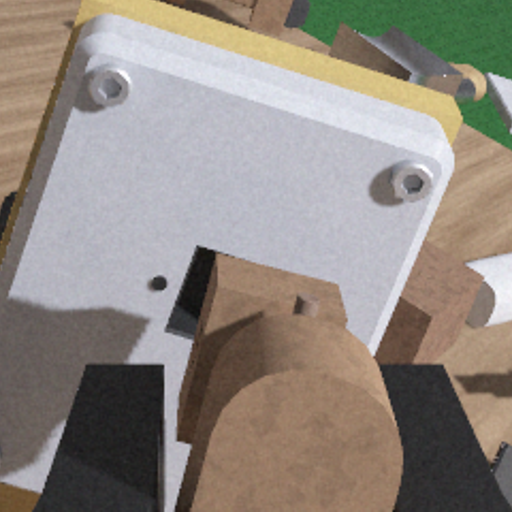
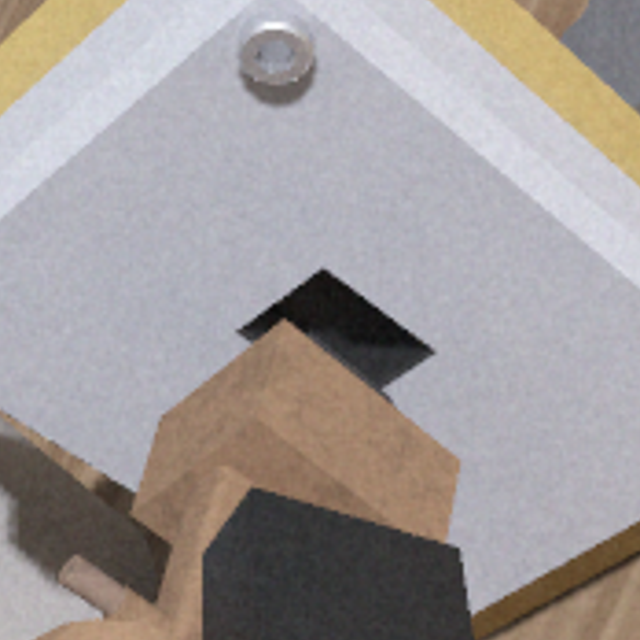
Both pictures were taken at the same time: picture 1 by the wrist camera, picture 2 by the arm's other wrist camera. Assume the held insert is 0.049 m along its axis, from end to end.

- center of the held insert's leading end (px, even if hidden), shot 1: [256, 319]
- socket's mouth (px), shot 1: [216, 299]
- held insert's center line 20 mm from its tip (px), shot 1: [262, 395]
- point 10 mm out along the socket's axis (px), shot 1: [217, 345]
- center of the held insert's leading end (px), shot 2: [323, 382]
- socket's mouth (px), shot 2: [336, 342]
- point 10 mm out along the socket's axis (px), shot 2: [337, 434]
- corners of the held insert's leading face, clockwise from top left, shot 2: [259, 370], [309, 331], [388, 394], [336, 431]
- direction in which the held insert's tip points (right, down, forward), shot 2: [0.19, -0.78, 0.60]
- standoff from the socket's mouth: 9.8 mm
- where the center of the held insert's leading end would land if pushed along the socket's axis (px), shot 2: [323, 290]
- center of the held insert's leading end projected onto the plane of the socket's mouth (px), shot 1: [253, 275]
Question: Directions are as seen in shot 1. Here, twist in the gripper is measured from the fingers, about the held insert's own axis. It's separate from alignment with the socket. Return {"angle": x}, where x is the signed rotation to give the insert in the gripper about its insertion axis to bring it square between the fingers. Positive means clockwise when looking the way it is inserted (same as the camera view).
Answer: {"angle": -15}
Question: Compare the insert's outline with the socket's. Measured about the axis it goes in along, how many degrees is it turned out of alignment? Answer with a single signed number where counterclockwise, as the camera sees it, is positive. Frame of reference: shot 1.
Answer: +4 degrees
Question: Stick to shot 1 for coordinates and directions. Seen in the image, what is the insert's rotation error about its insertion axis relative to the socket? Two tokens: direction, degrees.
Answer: anticlockwise 4
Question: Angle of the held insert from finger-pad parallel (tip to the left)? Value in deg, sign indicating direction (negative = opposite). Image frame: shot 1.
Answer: 0
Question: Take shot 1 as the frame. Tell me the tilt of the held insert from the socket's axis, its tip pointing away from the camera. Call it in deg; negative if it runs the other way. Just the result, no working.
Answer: 11
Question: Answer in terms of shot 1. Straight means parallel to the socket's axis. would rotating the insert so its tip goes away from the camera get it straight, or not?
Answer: no
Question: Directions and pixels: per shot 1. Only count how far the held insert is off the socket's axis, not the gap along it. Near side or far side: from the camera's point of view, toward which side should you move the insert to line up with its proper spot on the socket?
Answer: Far side
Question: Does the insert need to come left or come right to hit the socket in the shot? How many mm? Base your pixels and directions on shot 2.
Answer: Right, 1.1 mm
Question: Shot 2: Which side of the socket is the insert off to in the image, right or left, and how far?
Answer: Left, 1.1 mm
